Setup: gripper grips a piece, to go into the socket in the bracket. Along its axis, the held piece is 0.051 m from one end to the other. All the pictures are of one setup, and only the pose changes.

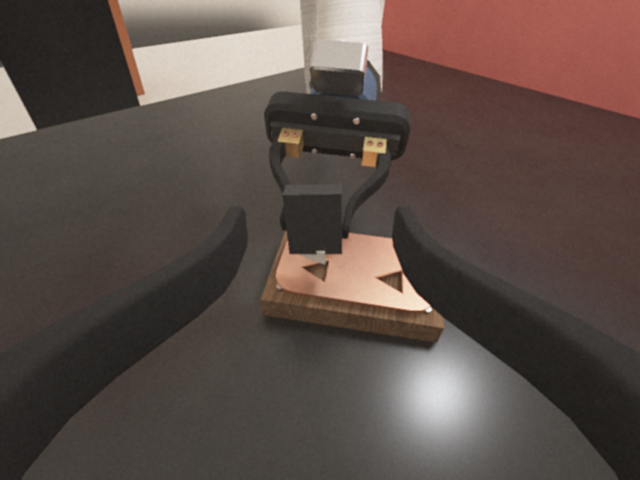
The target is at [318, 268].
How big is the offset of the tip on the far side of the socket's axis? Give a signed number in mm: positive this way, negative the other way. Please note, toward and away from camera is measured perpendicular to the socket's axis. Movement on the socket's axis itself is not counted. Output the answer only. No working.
-10

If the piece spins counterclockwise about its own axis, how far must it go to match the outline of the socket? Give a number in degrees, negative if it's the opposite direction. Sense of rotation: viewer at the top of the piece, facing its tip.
-5

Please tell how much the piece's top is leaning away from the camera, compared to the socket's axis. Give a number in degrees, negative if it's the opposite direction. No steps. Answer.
10

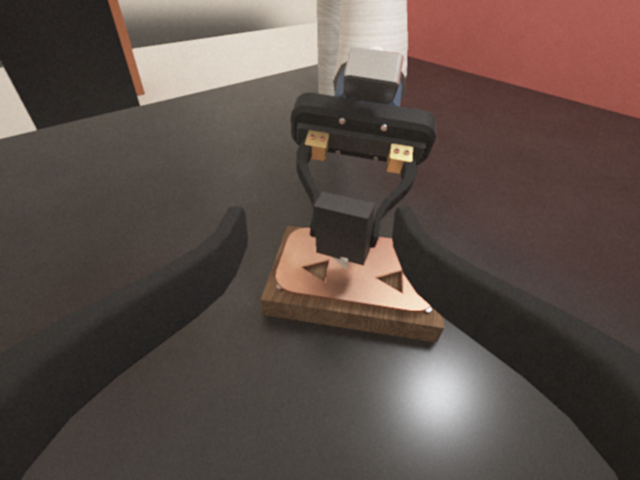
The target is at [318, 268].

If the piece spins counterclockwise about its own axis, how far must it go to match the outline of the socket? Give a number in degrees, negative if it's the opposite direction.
13

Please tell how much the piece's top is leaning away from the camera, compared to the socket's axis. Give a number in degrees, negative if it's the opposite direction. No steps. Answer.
-3

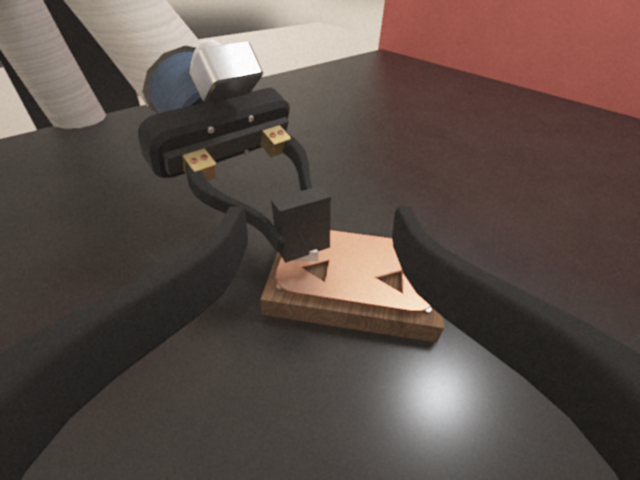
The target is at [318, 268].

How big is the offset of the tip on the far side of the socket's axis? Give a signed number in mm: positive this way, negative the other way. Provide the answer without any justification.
2

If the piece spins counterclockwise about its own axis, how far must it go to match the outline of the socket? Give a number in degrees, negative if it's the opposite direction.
-36

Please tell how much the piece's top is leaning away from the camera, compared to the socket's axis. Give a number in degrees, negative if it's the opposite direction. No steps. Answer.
3

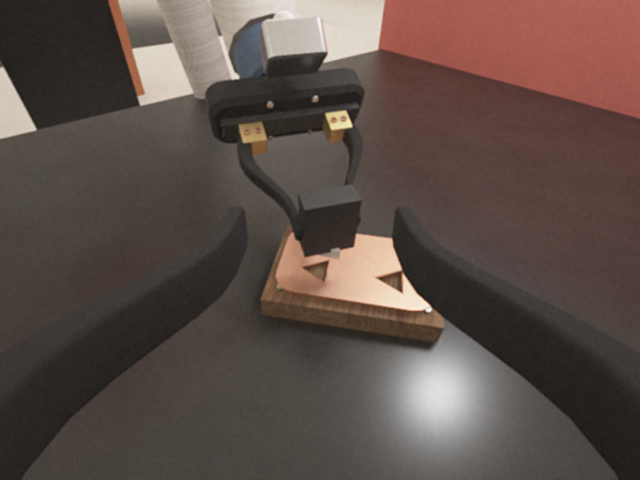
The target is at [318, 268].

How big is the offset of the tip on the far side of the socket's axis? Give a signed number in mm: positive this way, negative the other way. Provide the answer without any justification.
-3

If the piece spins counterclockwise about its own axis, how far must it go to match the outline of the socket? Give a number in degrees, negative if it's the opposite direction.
-26

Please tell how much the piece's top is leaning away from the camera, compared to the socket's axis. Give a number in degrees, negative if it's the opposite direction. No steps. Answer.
-6

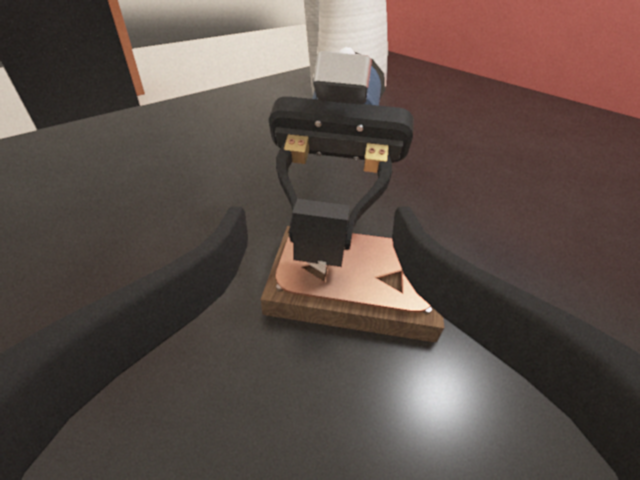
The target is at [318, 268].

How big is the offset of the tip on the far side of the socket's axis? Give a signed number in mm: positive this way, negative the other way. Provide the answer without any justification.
0

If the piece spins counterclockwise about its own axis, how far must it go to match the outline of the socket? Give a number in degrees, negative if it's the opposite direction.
0

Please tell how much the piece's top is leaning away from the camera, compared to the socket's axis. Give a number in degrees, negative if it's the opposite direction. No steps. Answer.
0

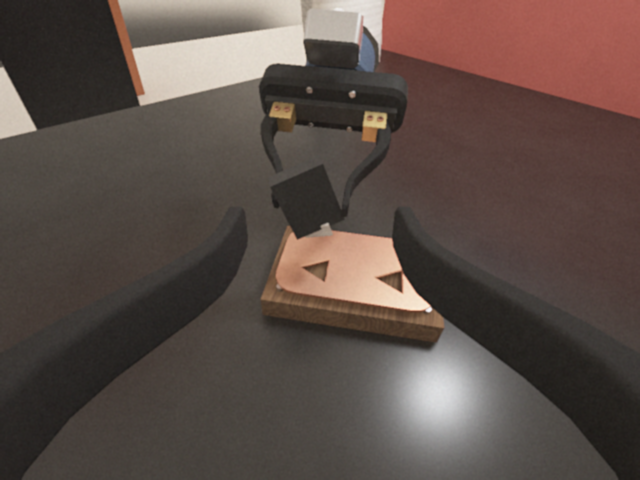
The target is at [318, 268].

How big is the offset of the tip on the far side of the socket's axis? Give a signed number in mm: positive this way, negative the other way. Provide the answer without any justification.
7

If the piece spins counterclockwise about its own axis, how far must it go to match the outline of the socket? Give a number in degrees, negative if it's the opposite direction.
-21

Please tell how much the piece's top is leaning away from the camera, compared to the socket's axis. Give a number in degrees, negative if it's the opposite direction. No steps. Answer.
5

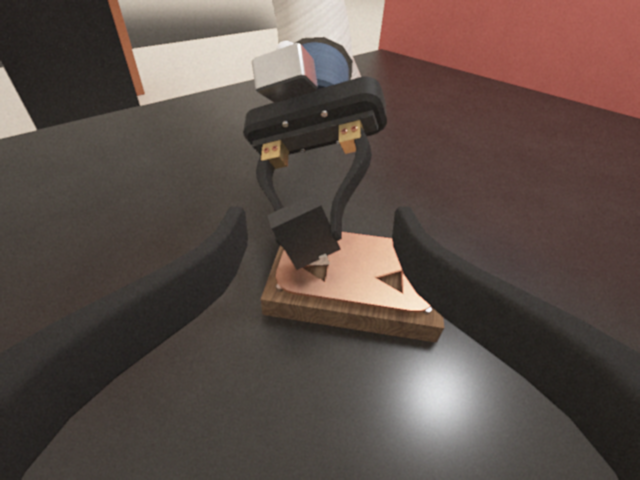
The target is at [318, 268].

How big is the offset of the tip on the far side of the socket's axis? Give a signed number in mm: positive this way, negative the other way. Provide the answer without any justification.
3

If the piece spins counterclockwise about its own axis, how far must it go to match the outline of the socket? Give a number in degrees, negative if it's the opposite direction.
-25

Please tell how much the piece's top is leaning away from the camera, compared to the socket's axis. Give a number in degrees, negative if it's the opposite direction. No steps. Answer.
-3

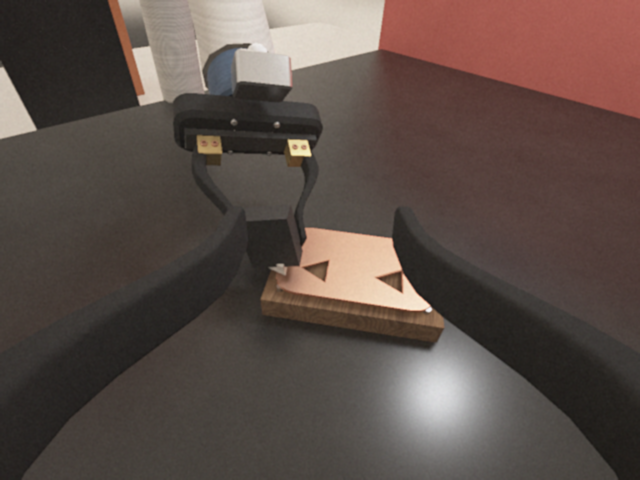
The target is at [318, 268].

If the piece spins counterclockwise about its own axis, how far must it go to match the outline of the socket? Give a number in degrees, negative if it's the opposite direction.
-3

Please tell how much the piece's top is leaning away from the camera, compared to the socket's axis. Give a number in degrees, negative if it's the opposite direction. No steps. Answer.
1
